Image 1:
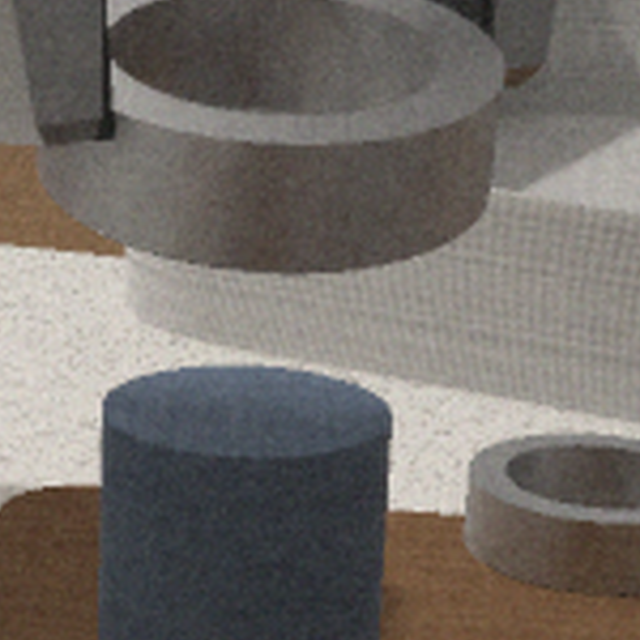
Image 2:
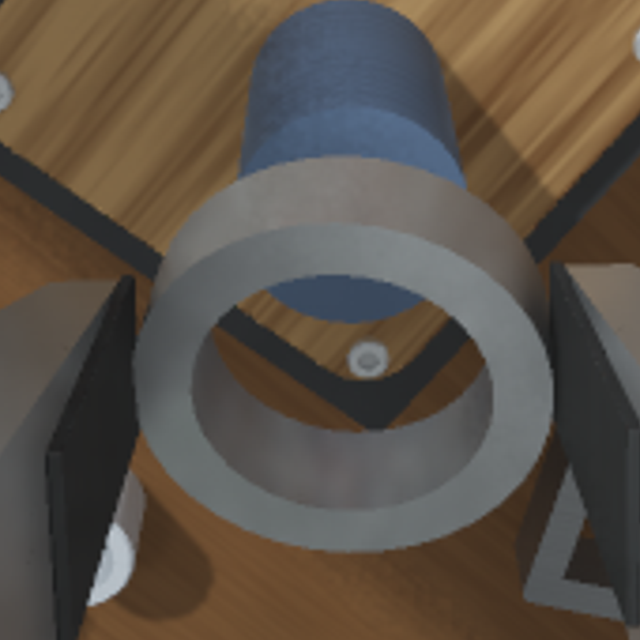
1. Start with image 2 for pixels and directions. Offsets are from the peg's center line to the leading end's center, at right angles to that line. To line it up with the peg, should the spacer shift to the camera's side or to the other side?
the camera's side
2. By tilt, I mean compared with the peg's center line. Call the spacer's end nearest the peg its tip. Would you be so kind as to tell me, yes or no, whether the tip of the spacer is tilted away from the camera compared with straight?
No
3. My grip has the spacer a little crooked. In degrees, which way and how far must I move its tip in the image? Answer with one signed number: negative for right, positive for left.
6°
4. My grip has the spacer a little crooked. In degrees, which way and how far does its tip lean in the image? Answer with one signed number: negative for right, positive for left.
-6°
